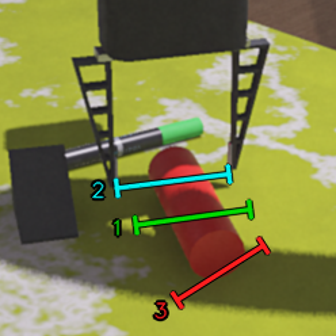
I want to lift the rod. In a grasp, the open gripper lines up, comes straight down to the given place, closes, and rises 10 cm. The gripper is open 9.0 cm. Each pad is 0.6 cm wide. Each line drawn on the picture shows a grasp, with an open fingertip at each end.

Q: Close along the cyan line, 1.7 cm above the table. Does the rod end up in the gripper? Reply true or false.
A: true
